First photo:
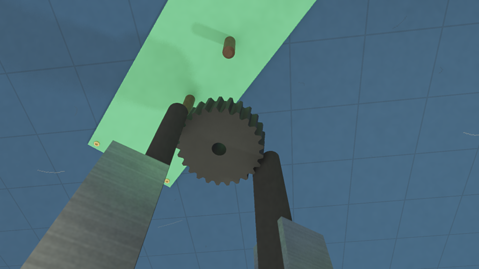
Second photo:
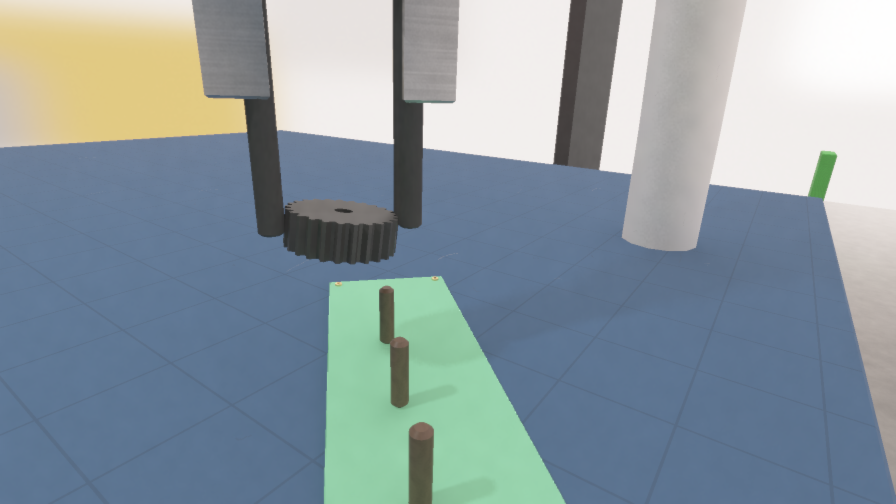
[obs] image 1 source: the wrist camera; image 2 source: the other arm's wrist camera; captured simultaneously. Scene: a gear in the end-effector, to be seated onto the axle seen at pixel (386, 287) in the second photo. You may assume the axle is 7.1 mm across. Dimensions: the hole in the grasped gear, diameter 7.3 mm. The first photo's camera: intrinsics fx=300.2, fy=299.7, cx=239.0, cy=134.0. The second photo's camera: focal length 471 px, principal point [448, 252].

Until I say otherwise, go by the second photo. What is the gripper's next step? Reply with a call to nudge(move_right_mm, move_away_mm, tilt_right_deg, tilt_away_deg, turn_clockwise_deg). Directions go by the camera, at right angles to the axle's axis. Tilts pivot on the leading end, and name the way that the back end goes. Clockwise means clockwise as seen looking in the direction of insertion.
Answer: nudge(19.0, 17.8, -7, -2, 0)
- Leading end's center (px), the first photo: [223, 135]
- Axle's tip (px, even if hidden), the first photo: [183, 116]
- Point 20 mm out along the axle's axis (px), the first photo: [177, 132]
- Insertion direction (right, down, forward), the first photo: [0.00, -0.49, 0.87]
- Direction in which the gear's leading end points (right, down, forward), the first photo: [0.12, -0.46, 0.88]
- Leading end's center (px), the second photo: [340, 246]
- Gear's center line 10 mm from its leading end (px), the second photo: [342, 222]
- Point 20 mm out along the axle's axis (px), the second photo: [386, 246]
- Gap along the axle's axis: 26.5 mm
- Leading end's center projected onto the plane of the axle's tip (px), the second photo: [343, 306]
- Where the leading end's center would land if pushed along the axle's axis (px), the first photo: [225, 113]
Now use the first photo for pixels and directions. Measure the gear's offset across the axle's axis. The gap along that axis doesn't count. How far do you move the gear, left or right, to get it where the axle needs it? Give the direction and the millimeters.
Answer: 24.6 mm left
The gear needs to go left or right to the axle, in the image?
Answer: Left
